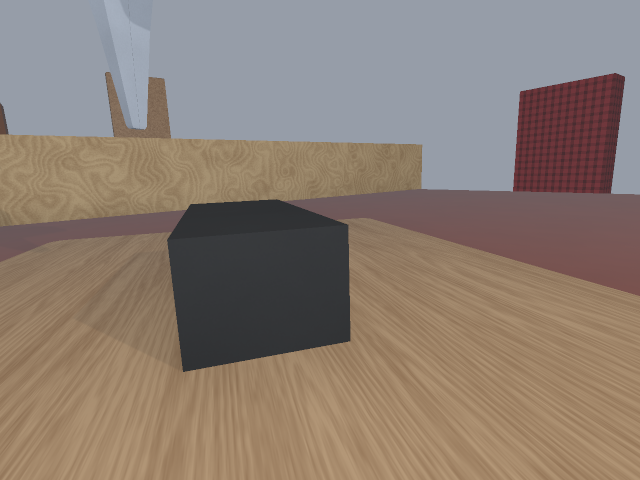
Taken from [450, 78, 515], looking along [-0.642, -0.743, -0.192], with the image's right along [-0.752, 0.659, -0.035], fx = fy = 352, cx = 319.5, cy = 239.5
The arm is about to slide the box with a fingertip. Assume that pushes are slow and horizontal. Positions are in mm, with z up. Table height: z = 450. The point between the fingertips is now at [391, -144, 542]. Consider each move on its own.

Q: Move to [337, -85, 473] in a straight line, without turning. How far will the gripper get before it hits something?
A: About 72 mm

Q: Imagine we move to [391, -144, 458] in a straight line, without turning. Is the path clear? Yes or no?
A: Yes

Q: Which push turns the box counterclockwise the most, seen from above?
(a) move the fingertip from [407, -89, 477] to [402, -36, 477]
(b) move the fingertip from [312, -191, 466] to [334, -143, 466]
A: (a)

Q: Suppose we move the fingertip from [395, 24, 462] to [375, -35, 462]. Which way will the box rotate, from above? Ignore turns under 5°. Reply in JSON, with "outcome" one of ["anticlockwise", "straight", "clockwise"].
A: {"outcome": "straight"}

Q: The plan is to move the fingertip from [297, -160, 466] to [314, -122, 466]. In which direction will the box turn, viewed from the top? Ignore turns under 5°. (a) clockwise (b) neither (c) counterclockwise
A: a

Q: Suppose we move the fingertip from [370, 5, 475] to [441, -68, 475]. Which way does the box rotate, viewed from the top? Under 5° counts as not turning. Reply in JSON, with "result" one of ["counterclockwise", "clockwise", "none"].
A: {"result": "clockwise"}

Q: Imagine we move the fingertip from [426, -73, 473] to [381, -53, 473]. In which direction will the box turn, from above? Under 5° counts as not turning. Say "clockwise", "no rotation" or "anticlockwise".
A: anticlockwise

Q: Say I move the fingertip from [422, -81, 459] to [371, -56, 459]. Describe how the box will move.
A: It slides, and turns counterclockwise by about 25° (seen from above).
